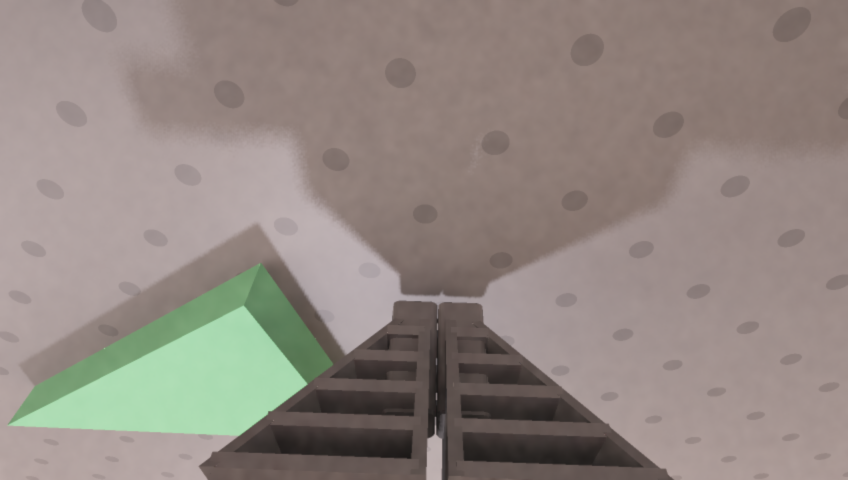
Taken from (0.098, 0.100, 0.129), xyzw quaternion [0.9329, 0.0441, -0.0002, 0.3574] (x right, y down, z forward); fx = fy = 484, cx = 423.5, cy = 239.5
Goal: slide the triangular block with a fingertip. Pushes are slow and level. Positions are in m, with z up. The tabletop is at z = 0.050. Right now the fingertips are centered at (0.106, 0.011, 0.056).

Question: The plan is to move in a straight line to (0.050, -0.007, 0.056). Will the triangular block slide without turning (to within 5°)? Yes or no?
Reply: No

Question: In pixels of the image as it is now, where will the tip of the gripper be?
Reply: (211, 342)

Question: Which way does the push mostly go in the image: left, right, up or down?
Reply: left

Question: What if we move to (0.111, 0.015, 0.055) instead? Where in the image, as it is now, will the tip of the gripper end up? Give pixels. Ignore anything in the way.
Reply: (460, 302)

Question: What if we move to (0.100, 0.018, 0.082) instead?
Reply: (408, 400)
